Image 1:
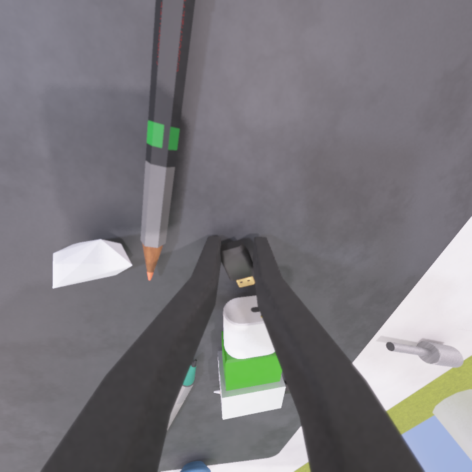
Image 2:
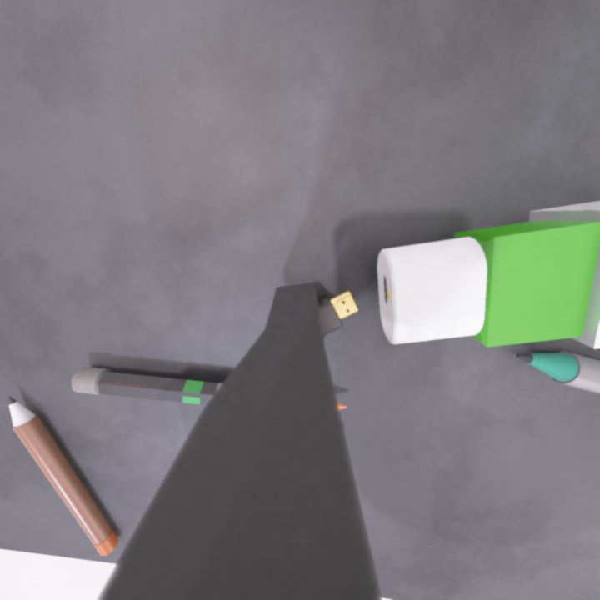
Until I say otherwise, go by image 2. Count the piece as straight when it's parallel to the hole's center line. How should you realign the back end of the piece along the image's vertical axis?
Tilt it up

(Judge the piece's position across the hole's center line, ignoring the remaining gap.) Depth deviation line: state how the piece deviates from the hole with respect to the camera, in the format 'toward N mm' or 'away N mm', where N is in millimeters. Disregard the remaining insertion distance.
away 10 mm

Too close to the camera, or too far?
Too far.

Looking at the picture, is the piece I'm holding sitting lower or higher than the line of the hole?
lower

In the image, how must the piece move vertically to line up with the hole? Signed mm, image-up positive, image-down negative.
+2 mm

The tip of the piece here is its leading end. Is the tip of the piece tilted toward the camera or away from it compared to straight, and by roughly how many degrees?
Toward the camera, 4.9°
